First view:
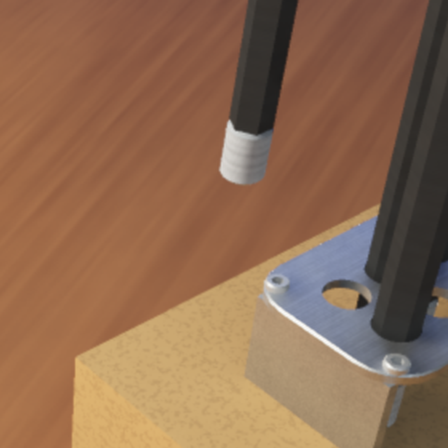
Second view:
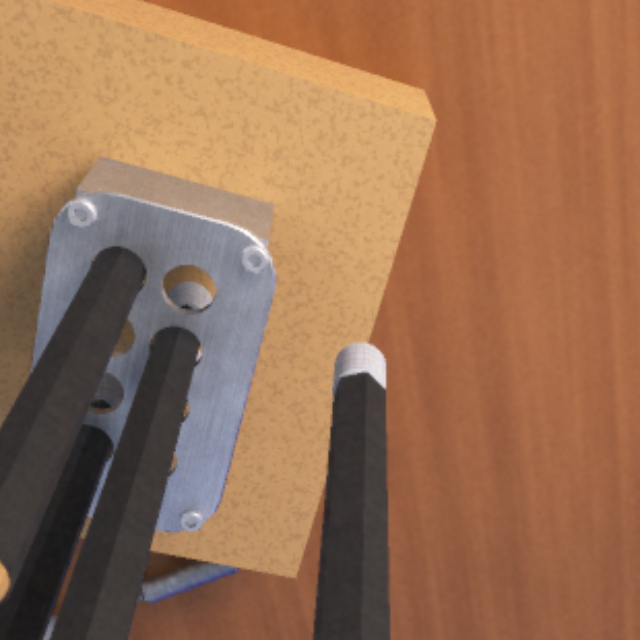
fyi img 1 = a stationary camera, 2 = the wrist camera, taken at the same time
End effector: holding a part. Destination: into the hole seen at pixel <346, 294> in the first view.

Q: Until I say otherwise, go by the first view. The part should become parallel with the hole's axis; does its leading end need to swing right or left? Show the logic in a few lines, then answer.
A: Leading end at (241, 174)
30 mm back along its center line: (262, 60)
If it were straight, that would be at (258, 57)
The difference has a component of 4.2 px right
At about 4.68 px/mm, that's 4.2 / 4.68 = 0.9 mm
Its rear end leans asin(0.9 / 30) = 2° that way, so its leading end points left
Answer: Right
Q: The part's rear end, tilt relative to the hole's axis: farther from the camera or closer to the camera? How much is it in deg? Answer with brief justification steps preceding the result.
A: If it were straight, the part would be seen about 58° from end-on
It's seen about 55° from end-on
Its rear end leans 58 - 55 = 3° closer to the camera, so its leading end points farther from the camera
Answer: 3° closer
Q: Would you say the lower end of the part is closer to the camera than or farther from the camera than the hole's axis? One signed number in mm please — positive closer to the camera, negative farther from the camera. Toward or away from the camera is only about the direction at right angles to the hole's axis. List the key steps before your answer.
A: The first view: leading end at (241, 174), hole at (346, 294)
The second view: leading end at (360, 364), hole at (188, 289)
Let g be the gap along the axis, d the offset away from the first view's camera, and s the offset to the right in the first view
s ≈ -27.7 mm
In the first view it looks 22.5 mm out along the axis: 0.8 g + 0.6 d + 0.04 s = 22.5
In the second view it looks 36.2 mm across the axis (right is positive): 0.68 d - 0.74 s = 36.2
Solving: g = 12.2 mm, d = 23.1 mm
Answer: -23.1
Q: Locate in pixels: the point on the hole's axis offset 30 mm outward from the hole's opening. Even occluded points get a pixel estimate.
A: (373, 179)
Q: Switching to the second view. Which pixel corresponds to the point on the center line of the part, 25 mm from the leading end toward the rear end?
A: (358, 421)
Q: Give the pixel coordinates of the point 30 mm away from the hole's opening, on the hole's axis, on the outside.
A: (169, 352)
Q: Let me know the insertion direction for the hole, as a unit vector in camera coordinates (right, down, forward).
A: [-0.11, -0.50, 0.86]
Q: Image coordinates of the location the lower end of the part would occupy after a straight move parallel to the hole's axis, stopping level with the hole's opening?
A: (358, 339)
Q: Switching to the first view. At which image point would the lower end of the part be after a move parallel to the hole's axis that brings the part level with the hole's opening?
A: (235, 217)
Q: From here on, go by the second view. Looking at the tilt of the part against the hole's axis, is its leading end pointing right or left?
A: Right
